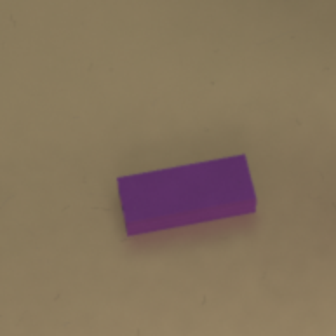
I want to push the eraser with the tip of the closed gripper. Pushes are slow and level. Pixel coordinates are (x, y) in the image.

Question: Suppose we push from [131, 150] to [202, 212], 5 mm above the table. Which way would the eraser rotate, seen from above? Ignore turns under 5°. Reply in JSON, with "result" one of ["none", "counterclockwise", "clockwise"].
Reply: {"result": "counterclockwise"}
